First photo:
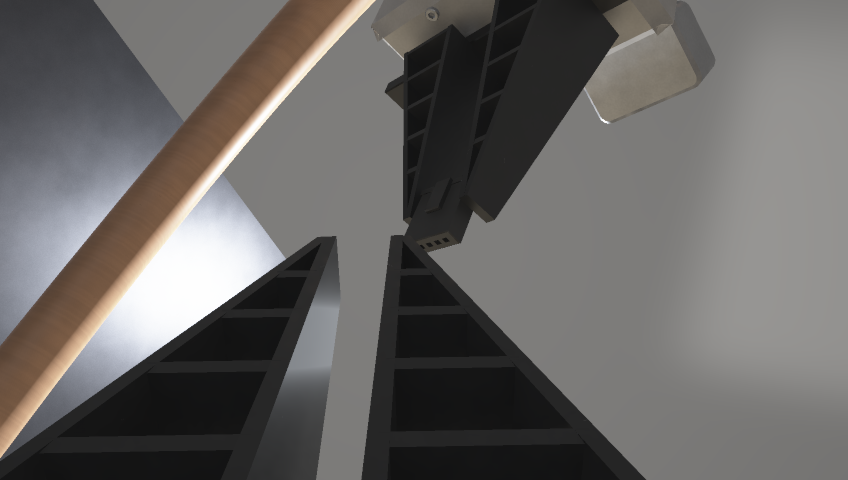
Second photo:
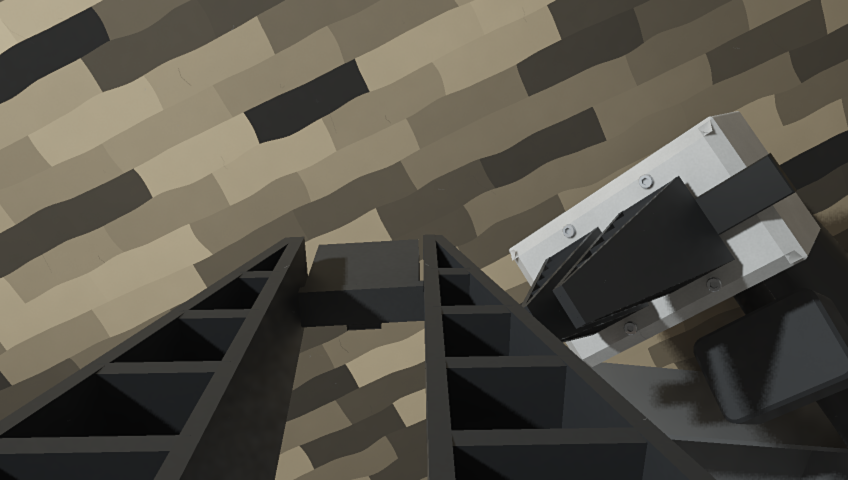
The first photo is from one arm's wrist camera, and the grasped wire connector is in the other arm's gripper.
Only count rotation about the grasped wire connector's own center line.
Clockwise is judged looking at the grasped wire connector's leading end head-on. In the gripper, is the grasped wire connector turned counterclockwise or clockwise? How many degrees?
clockwise, 2.4°

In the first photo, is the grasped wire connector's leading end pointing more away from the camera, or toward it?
toward

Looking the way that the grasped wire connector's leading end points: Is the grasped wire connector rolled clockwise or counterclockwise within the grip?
counterclockwise

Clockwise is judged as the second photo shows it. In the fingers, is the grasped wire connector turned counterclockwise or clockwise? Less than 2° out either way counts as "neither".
counterclockwise

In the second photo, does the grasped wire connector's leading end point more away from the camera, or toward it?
away
